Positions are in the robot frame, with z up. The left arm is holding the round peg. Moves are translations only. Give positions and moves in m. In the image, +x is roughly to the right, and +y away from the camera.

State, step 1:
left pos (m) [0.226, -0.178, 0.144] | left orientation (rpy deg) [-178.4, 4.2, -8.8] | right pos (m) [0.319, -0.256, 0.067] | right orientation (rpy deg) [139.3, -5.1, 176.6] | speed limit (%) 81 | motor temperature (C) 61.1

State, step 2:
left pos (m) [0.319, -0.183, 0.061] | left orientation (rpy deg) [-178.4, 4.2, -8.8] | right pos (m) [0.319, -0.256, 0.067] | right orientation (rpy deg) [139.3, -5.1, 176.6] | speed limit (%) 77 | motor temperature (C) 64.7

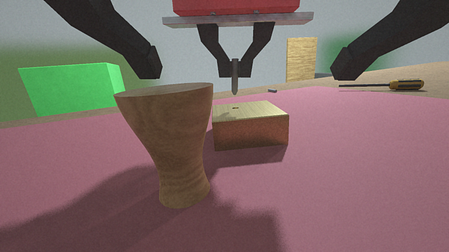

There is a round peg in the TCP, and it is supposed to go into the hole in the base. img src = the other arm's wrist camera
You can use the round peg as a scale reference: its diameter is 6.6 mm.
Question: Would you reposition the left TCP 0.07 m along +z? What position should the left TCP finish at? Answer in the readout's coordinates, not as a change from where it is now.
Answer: [0.319, -0.183, 0.131]
